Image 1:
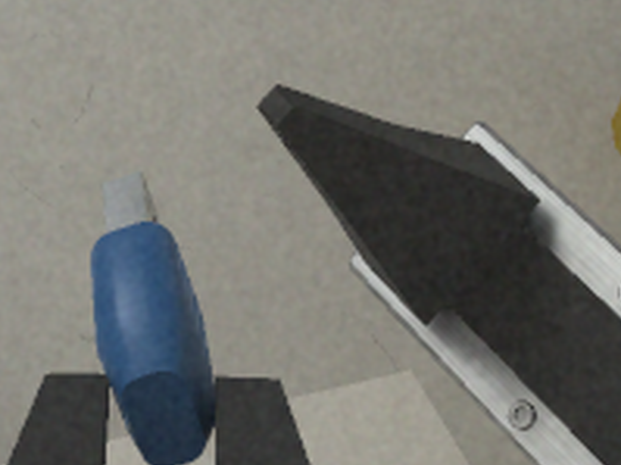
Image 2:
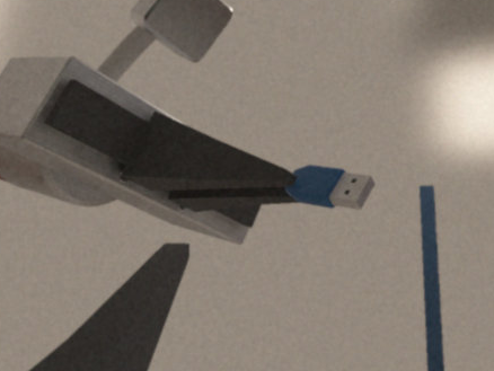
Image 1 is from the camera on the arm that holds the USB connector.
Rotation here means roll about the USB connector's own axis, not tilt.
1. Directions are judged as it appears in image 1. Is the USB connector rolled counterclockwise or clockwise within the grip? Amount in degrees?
Counterclockwise, 19.2°
